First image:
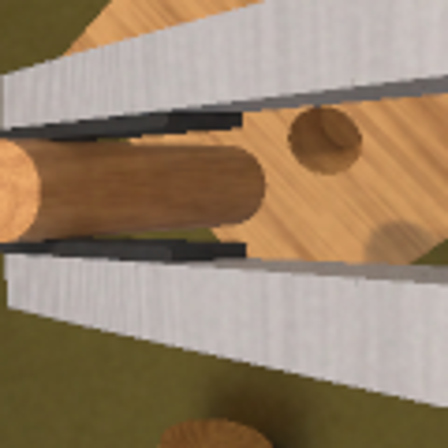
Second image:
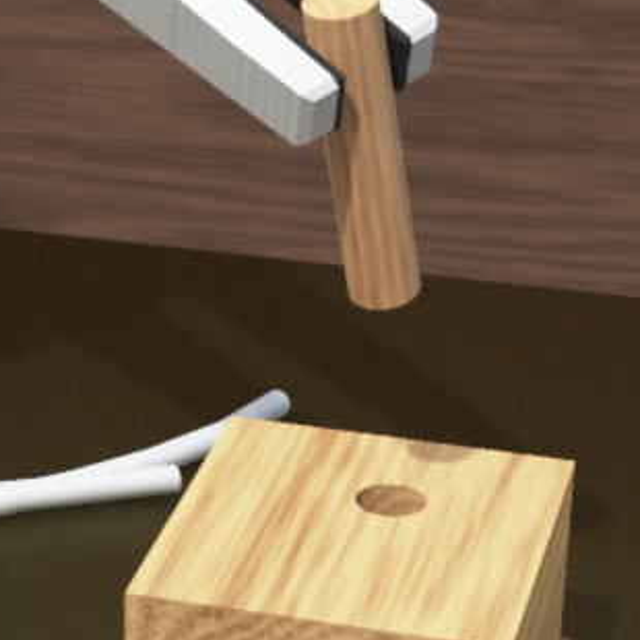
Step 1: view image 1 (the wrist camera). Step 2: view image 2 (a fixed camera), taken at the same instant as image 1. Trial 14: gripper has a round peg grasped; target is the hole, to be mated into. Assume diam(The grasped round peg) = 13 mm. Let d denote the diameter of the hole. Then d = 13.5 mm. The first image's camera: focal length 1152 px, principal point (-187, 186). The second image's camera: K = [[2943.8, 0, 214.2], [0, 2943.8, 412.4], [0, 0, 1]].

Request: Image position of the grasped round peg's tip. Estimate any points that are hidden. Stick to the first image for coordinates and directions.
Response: (227, 185)
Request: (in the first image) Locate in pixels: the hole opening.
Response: (324, 140)
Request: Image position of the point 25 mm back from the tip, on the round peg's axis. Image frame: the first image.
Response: (144, 187)
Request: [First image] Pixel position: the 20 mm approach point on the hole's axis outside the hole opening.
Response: (284, 170)
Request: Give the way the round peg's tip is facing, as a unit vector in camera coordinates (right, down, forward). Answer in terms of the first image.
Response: [0.73, -0.01, 0.68]
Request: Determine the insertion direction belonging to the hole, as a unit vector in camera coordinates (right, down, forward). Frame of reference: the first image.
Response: [0.66, -0.29, 0.69]
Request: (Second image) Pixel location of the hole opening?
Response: (390, 500)
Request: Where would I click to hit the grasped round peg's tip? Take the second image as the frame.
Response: (384, 288)
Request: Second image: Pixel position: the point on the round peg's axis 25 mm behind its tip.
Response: (366, 171)
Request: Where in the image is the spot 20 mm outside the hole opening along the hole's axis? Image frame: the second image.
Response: (396, 402)
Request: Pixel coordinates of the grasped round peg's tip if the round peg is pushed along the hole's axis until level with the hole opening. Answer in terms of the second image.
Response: (373, 505)
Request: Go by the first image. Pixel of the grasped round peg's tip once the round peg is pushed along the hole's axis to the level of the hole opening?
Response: (322, 119)
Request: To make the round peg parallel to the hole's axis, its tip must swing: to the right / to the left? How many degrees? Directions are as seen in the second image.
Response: 10 deg left
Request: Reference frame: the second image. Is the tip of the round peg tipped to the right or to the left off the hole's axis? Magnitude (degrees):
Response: 10 deg right
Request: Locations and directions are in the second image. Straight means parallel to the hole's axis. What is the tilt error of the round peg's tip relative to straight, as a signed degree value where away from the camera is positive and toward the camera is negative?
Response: +13°
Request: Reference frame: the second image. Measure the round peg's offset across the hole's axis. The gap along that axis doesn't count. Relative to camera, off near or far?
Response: Near
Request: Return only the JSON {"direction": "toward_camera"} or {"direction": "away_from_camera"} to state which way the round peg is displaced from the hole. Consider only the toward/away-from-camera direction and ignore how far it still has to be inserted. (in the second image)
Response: {"direction": "toward_camera"}
